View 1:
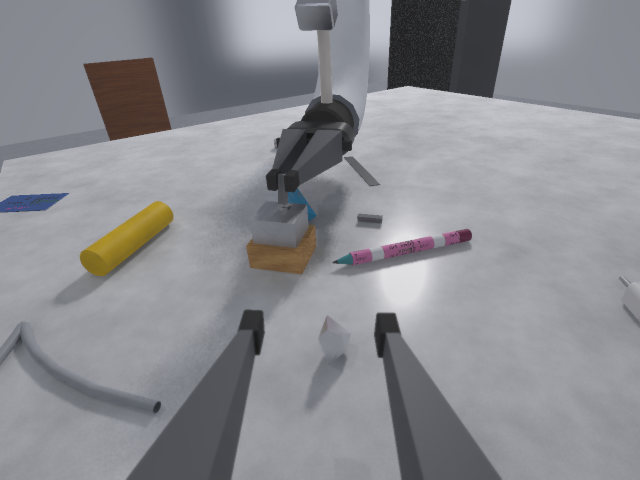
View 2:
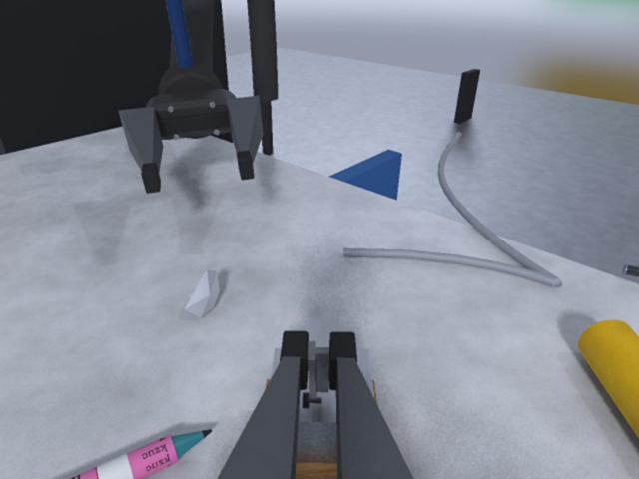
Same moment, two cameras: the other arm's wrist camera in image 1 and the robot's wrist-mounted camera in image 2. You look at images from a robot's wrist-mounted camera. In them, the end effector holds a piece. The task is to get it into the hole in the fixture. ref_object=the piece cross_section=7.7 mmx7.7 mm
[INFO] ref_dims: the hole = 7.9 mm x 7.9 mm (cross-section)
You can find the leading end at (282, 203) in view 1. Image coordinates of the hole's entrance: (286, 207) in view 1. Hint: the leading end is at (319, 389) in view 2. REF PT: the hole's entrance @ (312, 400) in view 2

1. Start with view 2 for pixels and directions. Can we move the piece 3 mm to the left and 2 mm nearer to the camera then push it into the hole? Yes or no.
No. Swing the piece's rear end 13 deg further from the camera, pivoting on its leading end. Then make that move, and guide it straight in.
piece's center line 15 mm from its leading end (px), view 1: (282, 187)
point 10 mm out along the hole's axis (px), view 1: (285, 197)
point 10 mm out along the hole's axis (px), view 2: (312, 382)
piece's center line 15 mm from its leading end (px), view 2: (318, 369)
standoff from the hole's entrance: 4 mm
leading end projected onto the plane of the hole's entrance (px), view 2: (319, 397)
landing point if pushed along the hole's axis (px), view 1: (283, 208)
